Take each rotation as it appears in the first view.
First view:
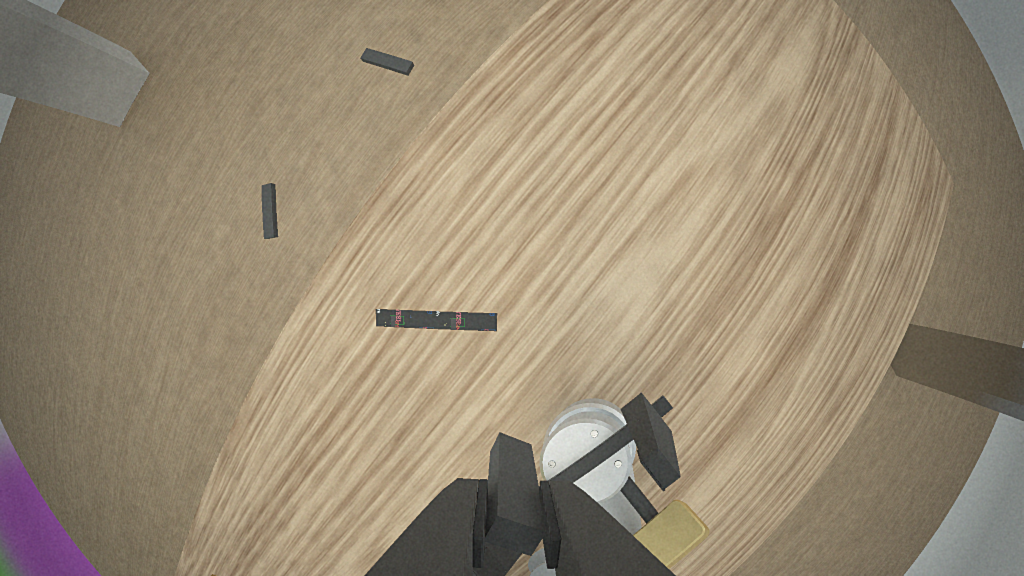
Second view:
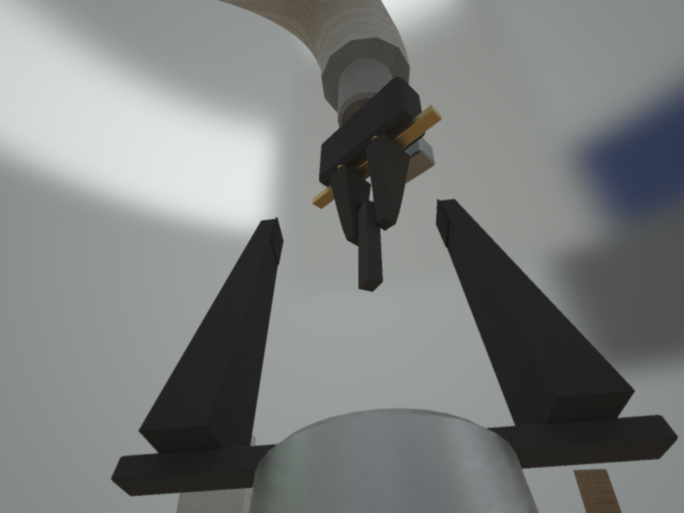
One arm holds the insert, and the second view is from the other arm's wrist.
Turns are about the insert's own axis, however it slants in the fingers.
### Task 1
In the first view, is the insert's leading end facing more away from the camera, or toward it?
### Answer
Away
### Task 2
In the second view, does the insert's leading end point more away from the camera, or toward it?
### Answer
Toward
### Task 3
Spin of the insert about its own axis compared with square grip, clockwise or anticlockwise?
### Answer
Clockwise
